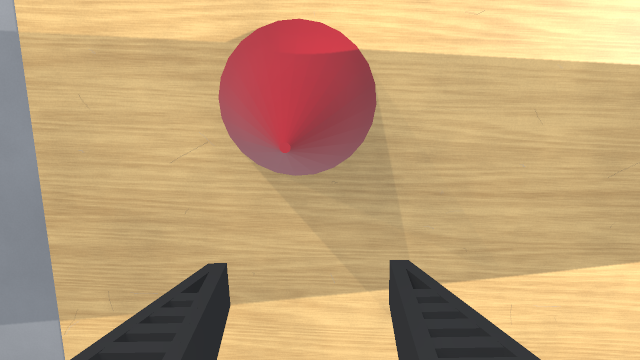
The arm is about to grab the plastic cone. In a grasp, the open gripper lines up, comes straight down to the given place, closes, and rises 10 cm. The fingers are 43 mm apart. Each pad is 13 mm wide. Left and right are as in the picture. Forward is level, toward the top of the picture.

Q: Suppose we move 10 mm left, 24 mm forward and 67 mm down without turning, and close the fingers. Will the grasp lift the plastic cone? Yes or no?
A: Yes

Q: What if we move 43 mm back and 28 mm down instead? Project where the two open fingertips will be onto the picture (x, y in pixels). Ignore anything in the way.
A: (249, 352) and (375, 350)

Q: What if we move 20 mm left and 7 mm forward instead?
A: (151, 259) and (313, 257)

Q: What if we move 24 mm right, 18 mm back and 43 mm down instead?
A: (319, 267) and (441, 265)
